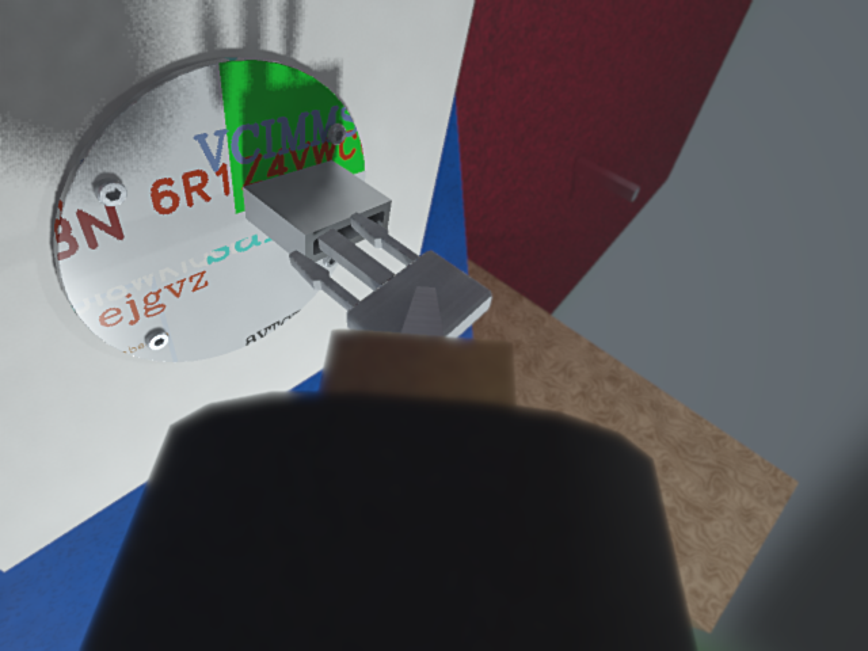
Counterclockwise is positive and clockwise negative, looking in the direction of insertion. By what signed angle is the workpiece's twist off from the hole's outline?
+11.3°

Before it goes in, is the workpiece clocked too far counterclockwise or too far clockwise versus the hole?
counterclockwise

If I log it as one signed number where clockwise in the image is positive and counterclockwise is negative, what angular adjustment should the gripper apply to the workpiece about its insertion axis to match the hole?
11.3°

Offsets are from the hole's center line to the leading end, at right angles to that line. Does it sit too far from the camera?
No.

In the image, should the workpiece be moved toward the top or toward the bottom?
Top

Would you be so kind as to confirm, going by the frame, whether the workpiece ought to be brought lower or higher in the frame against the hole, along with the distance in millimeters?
Higher, 5.7 mm
